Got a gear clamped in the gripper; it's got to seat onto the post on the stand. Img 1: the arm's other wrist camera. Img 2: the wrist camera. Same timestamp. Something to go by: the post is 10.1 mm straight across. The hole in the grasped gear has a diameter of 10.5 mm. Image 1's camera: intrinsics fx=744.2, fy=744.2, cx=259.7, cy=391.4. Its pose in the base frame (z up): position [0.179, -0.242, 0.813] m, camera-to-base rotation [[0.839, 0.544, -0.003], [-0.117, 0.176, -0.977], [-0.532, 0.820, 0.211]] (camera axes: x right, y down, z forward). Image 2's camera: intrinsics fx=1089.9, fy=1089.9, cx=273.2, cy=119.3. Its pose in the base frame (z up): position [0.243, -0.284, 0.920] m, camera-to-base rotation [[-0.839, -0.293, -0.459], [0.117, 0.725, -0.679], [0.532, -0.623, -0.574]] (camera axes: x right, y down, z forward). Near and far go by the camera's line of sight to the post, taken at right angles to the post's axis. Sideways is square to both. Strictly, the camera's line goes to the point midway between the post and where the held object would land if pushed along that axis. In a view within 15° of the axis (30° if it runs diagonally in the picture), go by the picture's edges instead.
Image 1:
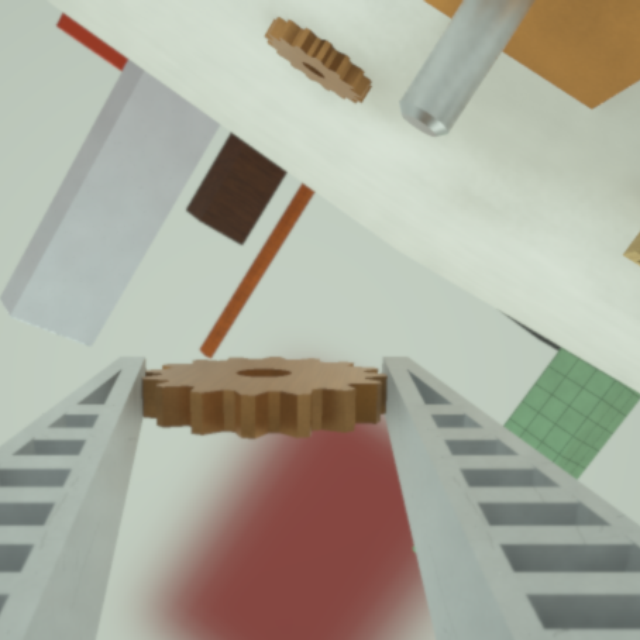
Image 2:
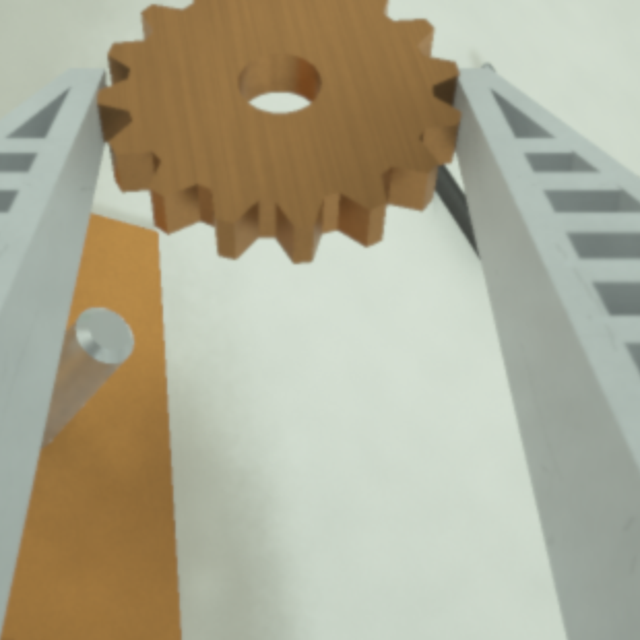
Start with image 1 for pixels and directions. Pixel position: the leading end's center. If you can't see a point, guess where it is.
[264, 372]

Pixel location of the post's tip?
[418, 125]

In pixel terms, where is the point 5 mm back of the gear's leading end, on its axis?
[264, 398]

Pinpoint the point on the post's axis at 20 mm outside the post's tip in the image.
[354, 226]

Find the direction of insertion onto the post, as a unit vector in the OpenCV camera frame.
[0.53, -0.82, -0.21]

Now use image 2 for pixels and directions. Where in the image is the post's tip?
[109, 330]

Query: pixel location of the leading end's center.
[279, 121]

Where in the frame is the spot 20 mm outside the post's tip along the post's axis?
[170, 260]

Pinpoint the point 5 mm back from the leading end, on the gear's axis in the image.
[279, 94]

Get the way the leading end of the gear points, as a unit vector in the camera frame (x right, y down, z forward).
[0.00, 0.69, 0.73]

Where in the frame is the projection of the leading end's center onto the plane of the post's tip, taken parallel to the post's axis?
[105, 324]

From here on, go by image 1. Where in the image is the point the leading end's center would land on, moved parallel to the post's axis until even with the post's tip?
[421, 128]

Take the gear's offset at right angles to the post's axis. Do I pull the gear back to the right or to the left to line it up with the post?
left

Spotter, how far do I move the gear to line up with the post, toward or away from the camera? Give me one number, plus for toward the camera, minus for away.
+0.9 mm

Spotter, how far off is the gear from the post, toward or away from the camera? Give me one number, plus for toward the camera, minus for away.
-0.9 mm

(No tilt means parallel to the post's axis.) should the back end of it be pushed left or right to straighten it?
left

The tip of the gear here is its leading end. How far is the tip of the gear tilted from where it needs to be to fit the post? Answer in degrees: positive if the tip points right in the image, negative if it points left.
-32.3°

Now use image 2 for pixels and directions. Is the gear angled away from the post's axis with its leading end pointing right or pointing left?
Right

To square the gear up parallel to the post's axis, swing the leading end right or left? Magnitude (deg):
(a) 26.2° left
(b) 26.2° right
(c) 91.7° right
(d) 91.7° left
a
